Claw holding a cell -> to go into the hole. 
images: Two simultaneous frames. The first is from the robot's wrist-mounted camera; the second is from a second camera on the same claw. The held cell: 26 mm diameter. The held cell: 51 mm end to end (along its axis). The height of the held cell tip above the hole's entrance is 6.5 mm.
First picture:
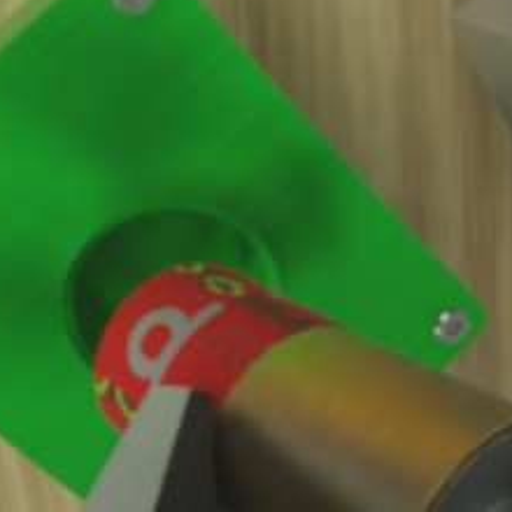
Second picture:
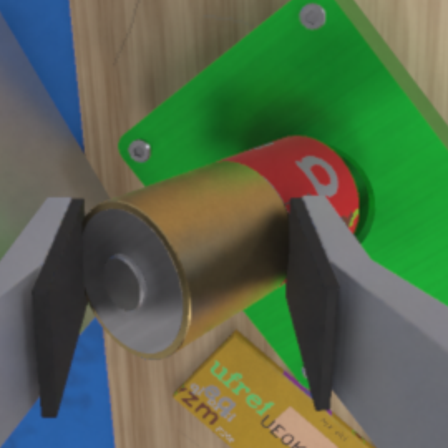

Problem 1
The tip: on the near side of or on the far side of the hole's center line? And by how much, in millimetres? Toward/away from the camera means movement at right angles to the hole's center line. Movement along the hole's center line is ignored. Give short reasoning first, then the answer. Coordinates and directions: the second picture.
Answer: The second picture: tip at x=304, y=195, hole at x=308, y=203
The first picture: tip at x=183, y=355, hole at x=173, y=304
Let g be the gap along the axis, d the offset away from the second picture's camera, and s the offset to the right in the second picture
s ≈ -1.3 mm
In the second picture it looks -1.3 mm out along the axis: 0.4 g + 0.92 d + 0.01 s = -1.3
In the first picture it looks 6.6 mm out along the axis: 0.44 g - 0.75 d - 0.49 s = 6.6
Solving: g = 6.4 mm, d = -4.2 mm
Final answer: 4.2 mm to the near side

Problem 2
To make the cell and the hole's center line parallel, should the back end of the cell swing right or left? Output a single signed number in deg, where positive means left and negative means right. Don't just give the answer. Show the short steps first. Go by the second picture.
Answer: Tip at x=304, y=195
50 mm back along its center line: x=127, y=281
If it were straight, that would be at x=251, y=321
The difference has a component of 133.4 px left
At about 6.7 px/mm, that's 133.4 / 6.7 = 19.9 mm
Its back end leans asin(19.9 / 50) = 23° that way, so its tip points right
Final answer: -23
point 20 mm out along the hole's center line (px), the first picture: x=200, y=376
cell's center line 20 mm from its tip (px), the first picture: x=283, y=420
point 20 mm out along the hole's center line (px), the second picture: x=292, y=241
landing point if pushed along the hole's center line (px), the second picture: x=309, y=185
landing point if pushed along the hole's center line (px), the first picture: x=175, y=333
